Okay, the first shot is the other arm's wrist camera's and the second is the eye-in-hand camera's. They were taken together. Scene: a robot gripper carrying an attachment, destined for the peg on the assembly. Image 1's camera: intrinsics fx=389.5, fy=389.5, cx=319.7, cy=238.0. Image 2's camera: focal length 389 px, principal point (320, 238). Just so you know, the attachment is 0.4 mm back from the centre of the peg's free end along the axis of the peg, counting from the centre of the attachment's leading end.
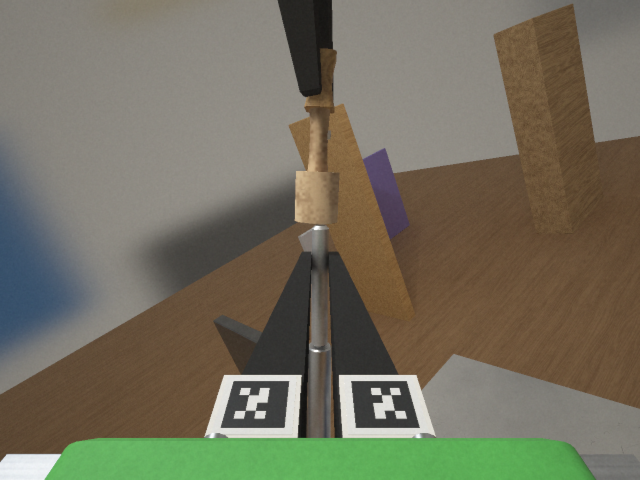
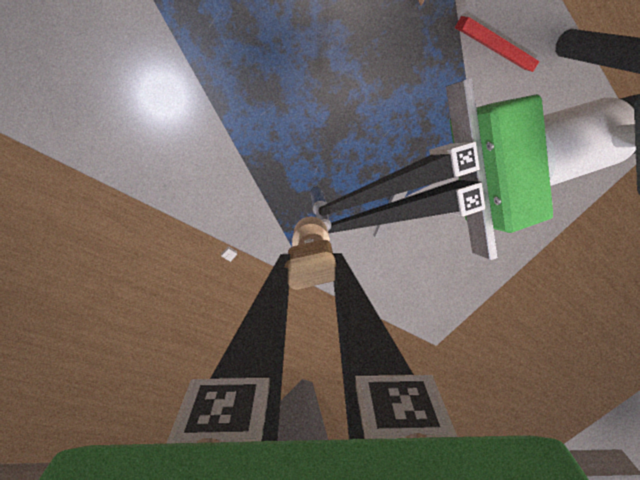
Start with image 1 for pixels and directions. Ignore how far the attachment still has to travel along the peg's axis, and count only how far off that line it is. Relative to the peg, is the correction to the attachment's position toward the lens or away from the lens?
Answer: Toward the lens
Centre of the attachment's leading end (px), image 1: (316, 221)
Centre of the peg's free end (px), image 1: (320, 225)
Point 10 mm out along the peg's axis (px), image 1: (320, 201)
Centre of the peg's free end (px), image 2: (324, 225)
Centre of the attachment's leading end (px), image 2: (310, 233)
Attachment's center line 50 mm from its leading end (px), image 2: (311, 257)
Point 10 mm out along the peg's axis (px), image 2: (325, 229)
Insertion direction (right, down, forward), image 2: [-0.04, -0.25, 0.97]
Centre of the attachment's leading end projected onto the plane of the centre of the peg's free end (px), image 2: (310, 233)
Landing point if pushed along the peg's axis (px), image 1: (316, 222)

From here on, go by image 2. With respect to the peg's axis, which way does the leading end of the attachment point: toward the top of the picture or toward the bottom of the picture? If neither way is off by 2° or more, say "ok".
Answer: ok

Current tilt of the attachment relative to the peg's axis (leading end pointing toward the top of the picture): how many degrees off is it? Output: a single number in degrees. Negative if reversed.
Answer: -1

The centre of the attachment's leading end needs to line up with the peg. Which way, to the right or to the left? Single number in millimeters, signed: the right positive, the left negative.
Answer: +8

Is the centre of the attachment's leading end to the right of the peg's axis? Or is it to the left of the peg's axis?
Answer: Left
